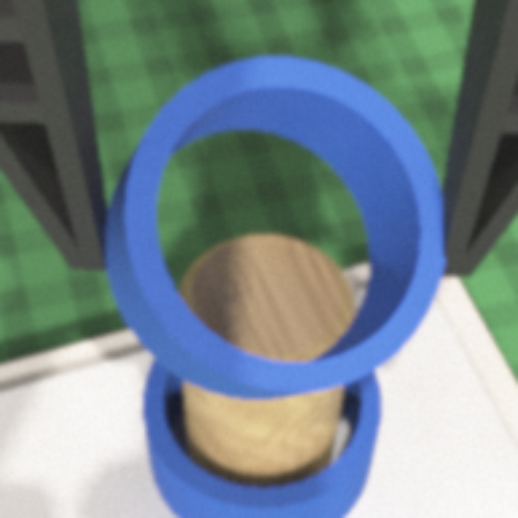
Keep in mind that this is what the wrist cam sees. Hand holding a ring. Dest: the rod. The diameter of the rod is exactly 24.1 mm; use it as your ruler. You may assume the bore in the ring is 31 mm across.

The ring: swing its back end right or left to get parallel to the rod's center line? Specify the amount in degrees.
Left, 16°
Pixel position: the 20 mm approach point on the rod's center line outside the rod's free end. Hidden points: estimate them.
[269, 193]
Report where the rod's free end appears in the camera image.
[266, 294]
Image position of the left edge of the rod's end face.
[191, 292]
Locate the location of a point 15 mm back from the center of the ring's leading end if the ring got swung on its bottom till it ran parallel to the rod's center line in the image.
[255, 166]
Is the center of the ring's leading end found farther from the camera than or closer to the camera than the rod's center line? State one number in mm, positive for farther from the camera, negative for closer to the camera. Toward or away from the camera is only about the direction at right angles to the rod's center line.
-2
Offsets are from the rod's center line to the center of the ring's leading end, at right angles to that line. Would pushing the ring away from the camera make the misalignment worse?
No
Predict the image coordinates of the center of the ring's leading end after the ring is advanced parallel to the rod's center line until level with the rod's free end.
[253, 304]
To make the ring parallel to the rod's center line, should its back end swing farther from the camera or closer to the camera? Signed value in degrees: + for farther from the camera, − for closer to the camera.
28
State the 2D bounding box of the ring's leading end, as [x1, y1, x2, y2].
[104, 102, 392, 400]
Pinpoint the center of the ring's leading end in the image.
[254, 251]
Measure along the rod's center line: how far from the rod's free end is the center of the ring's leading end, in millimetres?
11 mm
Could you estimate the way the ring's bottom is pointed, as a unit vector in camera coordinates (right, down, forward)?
[-0.31, 0.04, 0.95]
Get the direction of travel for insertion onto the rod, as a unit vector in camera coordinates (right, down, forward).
[-0.05, 0.51, 0.86]
